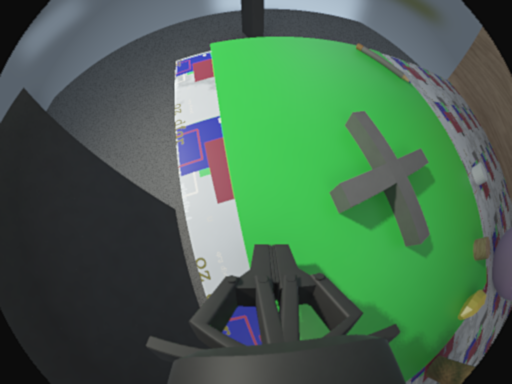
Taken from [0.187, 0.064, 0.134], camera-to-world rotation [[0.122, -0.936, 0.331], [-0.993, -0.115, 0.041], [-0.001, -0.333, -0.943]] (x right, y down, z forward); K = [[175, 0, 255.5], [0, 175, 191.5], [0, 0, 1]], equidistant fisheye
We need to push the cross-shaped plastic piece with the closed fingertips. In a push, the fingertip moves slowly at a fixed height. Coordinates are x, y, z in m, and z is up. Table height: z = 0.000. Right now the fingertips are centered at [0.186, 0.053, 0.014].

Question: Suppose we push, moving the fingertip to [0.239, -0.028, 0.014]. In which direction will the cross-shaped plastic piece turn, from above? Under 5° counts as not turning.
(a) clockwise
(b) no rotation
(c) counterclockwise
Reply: b

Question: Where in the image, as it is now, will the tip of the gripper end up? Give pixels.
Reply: [370, 193]
